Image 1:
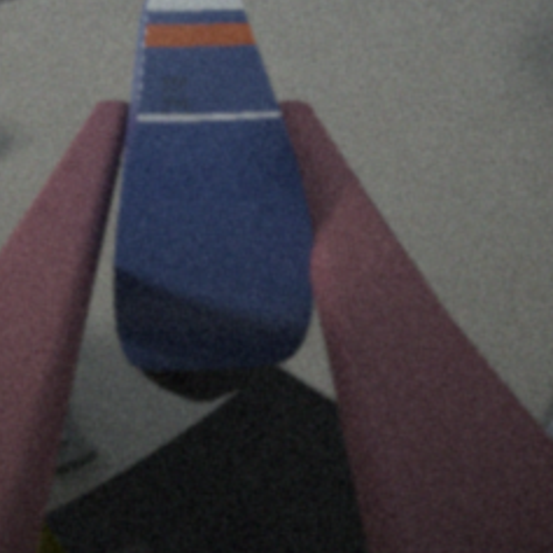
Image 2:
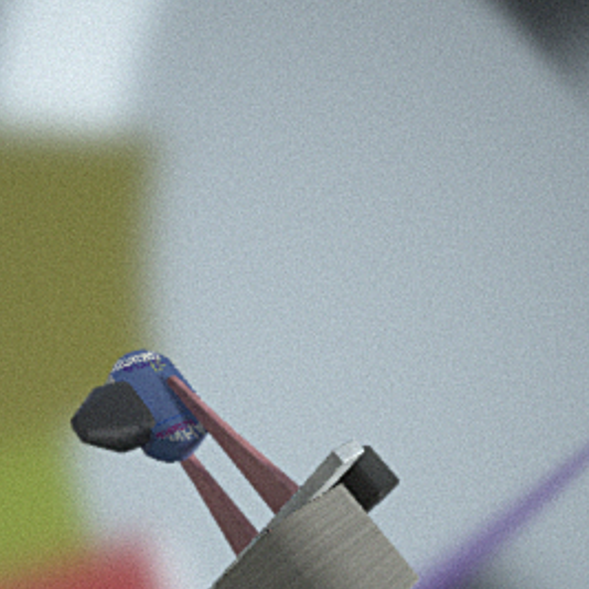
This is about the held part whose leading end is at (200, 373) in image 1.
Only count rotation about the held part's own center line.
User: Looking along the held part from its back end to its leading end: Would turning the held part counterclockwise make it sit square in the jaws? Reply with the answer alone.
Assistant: no

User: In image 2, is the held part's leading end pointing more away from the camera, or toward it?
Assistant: toward
